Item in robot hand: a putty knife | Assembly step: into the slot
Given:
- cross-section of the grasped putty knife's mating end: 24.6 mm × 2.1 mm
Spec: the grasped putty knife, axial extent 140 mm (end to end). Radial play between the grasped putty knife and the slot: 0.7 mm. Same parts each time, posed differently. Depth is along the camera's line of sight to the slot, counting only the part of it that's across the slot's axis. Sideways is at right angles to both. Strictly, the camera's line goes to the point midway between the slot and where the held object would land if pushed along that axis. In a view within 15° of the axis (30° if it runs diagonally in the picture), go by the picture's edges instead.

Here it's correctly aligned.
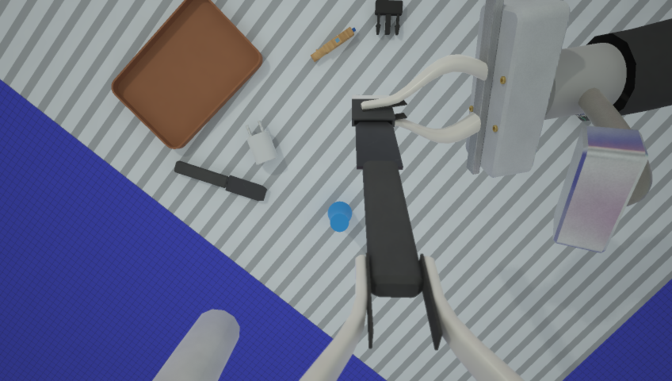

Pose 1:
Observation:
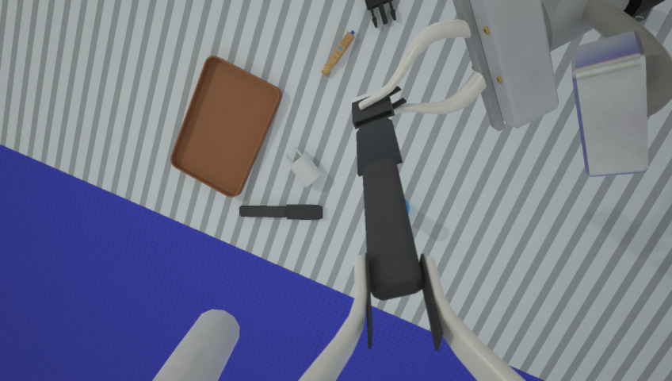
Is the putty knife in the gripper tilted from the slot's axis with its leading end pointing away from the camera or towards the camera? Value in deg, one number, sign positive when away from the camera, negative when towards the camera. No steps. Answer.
0.1

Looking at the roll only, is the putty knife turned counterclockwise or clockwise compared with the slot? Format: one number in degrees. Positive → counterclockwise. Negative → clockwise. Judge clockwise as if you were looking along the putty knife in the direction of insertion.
0.0

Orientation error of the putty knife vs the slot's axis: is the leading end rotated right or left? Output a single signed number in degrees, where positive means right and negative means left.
0.0

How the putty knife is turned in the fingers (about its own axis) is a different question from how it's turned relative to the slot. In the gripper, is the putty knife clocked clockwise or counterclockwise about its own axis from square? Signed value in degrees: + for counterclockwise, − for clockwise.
21.6

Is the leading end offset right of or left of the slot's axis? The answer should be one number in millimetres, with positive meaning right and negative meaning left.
-0.3
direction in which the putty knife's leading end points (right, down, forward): [0.04, -0.56, 0.82]
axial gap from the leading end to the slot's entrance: 7.4 mm

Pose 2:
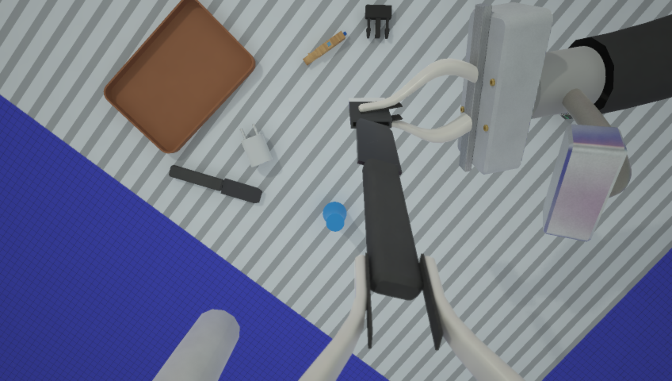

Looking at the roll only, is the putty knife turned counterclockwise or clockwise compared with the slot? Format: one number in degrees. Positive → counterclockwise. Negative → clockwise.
-17.0

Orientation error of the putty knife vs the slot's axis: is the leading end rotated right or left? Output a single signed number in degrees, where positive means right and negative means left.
2.3

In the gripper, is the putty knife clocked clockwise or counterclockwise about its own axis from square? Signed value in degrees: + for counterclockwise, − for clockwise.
-17.0

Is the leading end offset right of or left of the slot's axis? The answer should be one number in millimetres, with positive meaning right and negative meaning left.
1.6
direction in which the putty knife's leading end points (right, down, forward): [0.03, -0.57, 0.82]
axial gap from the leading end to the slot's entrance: 9.6 mm

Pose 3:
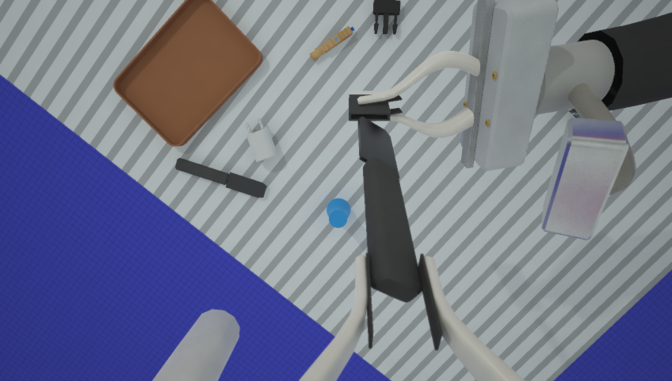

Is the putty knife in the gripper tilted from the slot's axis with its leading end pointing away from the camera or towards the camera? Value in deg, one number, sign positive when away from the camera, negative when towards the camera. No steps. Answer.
0.2

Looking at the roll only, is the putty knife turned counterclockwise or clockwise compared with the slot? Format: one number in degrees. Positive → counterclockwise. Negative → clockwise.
-31.5

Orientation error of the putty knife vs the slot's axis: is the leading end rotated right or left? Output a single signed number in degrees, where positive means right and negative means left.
0.0

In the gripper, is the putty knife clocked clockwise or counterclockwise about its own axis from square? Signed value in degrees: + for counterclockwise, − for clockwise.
-31.5

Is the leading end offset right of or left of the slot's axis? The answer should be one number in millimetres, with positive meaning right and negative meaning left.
2.1
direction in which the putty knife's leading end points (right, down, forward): [0.04, -0.56, 0.83]
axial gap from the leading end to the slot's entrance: 9.2 mm

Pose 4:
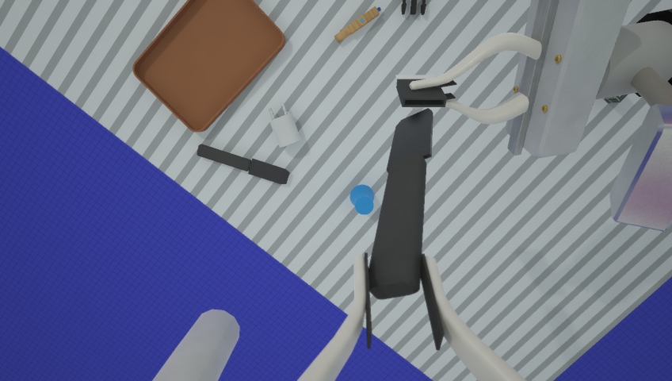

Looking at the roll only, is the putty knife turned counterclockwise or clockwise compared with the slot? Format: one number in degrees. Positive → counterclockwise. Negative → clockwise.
31.7

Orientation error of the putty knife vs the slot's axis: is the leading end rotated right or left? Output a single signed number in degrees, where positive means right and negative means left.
10.6

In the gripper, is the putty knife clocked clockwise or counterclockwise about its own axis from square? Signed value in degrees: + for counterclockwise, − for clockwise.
31.8

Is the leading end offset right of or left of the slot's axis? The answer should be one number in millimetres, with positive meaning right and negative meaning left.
-8.4
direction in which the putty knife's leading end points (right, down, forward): [0.23, -0.60, 0.77]
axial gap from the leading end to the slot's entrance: 10.5 mm

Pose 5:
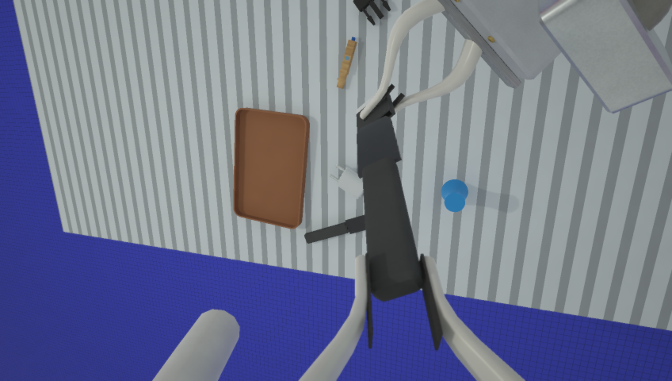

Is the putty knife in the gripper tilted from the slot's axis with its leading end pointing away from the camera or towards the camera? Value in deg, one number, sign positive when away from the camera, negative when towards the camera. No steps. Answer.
0.0

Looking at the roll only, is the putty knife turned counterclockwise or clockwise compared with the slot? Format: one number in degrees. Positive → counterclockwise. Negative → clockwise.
-14.3

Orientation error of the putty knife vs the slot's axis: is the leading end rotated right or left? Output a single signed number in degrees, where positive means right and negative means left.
-0.1

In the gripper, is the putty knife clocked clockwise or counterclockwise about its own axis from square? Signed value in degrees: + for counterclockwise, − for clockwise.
28.5

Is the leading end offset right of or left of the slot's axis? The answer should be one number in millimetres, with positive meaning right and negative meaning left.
-1.7
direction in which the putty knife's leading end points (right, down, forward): [0.03, -0.57, 0.82]
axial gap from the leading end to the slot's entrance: 4.4 mm

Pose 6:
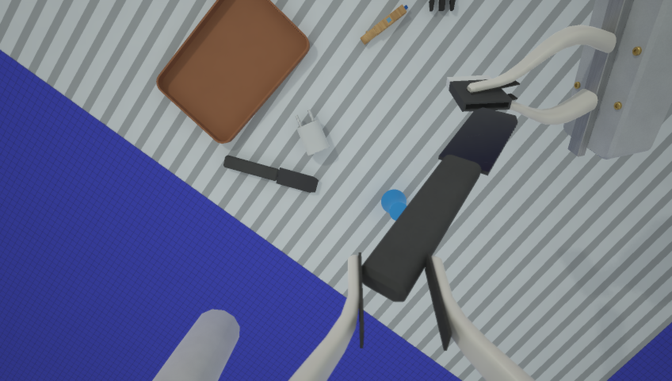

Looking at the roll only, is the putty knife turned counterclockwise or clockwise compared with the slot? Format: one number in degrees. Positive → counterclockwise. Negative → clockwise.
-2.8

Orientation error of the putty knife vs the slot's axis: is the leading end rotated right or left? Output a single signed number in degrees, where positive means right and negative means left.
26.8

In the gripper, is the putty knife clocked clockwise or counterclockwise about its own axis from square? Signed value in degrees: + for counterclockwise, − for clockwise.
2.0

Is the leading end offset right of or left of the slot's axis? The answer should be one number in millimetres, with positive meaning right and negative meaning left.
2.8
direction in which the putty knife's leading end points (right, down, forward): [0.58, -0.57, 0.59]
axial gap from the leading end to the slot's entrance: 12.7 mm

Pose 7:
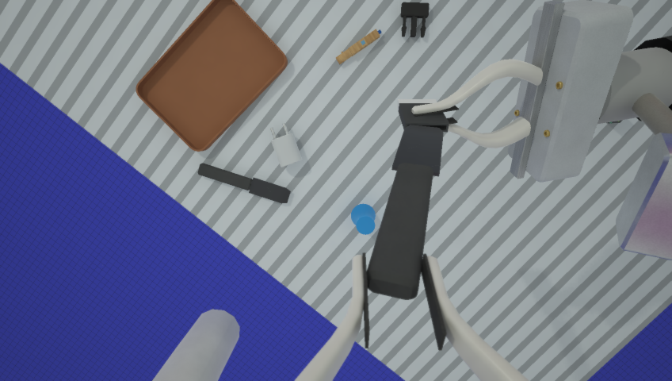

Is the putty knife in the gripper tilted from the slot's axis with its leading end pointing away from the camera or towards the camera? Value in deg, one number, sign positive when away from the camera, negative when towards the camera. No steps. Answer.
7.6

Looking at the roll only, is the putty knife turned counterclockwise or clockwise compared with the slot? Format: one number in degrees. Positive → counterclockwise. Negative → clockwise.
0.0

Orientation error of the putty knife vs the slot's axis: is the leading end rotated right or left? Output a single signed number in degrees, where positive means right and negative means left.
12.7

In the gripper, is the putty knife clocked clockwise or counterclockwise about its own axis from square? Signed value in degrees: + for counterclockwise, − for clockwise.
-0.1

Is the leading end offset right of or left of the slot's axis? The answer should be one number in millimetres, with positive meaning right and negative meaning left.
-1.1
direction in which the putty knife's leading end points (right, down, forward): [0.29, -0.54, 0.79]
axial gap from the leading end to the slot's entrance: 2.8 mm
